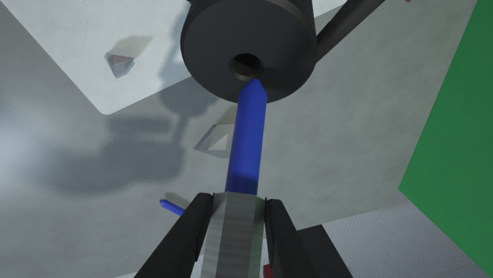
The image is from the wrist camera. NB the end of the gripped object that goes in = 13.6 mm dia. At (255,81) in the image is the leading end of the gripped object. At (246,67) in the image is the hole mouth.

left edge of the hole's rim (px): (231,66)
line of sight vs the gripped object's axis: 56°
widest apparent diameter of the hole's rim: 29 px
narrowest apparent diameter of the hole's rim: 23 px
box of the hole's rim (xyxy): [231, 55, 260, 78]

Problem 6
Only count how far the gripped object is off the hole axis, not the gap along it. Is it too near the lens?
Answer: No

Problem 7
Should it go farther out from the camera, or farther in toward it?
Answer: Farther in toward the camera, 5.4 mm.

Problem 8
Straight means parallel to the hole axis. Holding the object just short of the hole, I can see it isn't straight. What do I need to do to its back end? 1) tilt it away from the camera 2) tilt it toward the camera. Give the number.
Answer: 2
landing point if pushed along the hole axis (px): (255,76)
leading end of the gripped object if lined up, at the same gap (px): (245,72)

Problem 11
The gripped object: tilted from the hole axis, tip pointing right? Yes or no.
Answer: yes

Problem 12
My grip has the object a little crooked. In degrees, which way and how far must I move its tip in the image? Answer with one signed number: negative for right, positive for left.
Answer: 2°
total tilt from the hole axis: 12°
